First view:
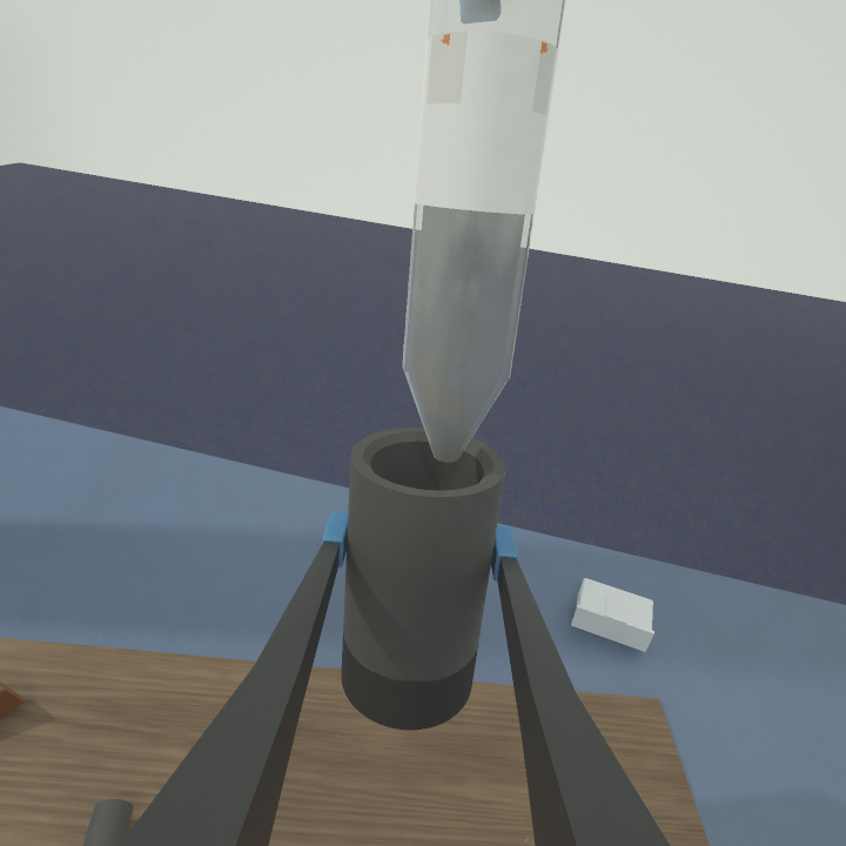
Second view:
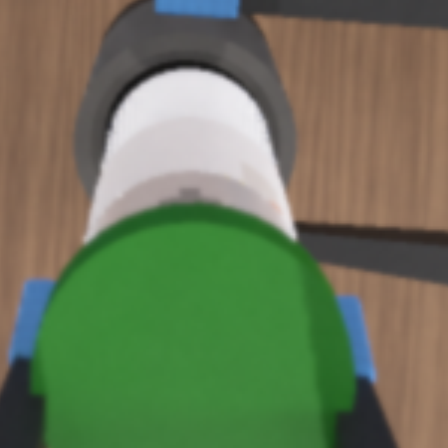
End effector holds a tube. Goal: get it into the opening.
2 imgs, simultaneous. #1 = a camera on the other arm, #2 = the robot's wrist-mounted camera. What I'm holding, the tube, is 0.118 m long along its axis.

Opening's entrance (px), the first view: (428, 458)
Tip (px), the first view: (446, 456)
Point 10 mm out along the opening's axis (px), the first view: (431, 421)
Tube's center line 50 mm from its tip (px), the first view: (469, 249)
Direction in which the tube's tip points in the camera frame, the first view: [-0.08, 0.92, 0.38]
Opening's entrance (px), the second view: (185, 143)
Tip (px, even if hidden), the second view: (188, 119)
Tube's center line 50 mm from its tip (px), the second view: (189, 194)
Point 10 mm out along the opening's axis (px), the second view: (185, 157)
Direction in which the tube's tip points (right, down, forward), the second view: [0.01, -0.14, 0.99]
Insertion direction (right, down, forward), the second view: [0.01, -0.14, 0.99]
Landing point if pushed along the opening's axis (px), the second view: (188, 118)
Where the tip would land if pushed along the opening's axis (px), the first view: (446, 460)

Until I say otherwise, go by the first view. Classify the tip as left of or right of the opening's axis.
Right
